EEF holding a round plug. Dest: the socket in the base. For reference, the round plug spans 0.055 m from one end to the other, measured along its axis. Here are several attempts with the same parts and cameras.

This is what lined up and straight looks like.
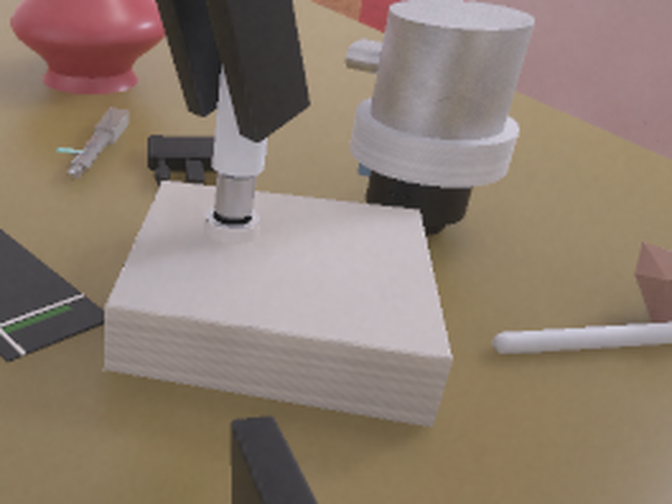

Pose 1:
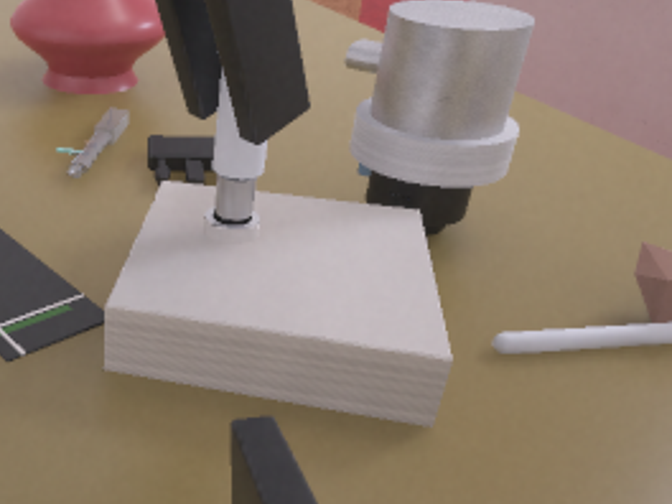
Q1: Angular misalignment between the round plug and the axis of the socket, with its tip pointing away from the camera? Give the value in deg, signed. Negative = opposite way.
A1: 0
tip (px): x=232, y=216

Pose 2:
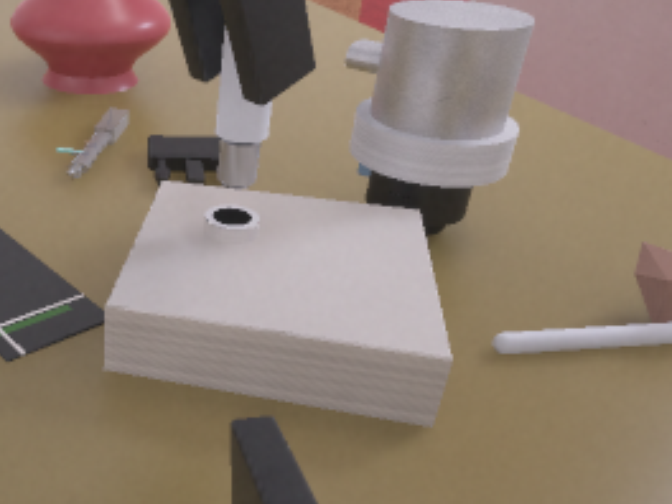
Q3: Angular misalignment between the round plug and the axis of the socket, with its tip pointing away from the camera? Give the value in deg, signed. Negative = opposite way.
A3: 0
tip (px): x=236, y=183

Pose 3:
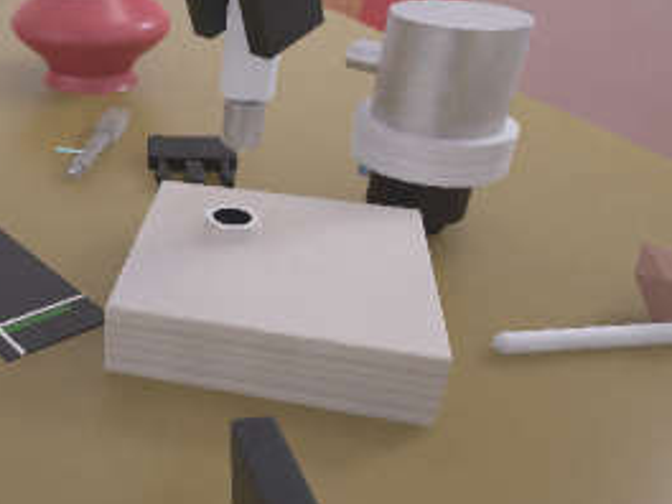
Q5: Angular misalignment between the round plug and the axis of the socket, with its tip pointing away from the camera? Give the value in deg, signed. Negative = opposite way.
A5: 0
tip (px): x=240, y=145

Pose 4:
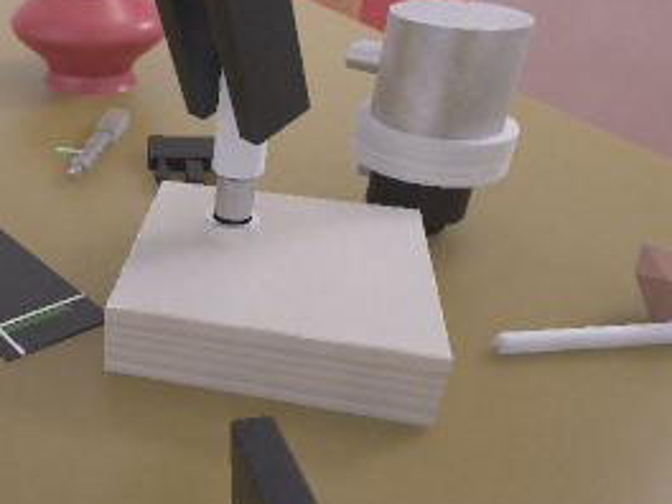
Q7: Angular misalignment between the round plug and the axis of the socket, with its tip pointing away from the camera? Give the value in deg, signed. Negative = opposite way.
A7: 0
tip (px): x=232, y=216

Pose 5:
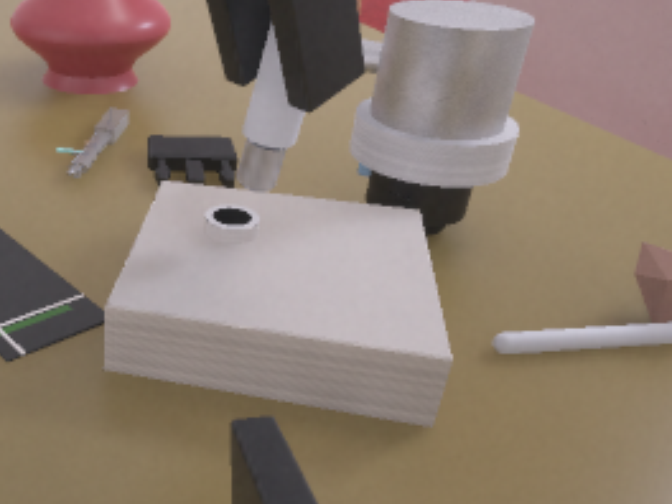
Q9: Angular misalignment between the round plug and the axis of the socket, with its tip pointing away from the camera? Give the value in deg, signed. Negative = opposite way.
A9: 2
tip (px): x=254, y=185

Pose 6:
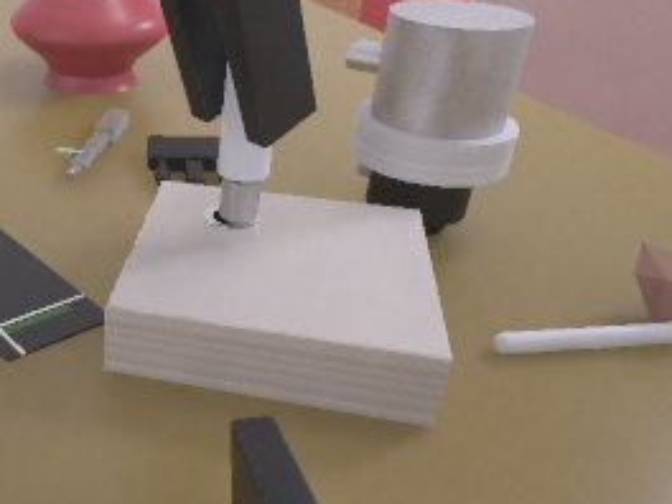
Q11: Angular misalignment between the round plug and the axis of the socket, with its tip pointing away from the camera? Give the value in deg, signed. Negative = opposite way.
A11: 0
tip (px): x=237, y=219

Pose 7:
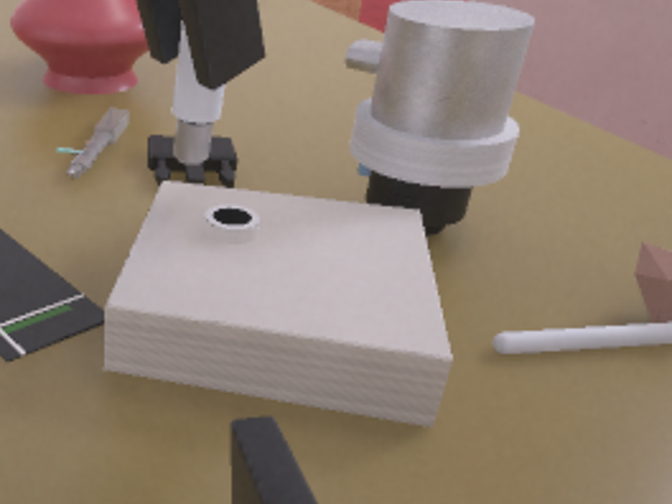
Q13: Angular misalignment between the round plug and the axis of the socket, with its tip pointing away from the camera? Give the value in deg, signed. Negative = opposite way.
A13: 3
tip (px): x=189, y=159
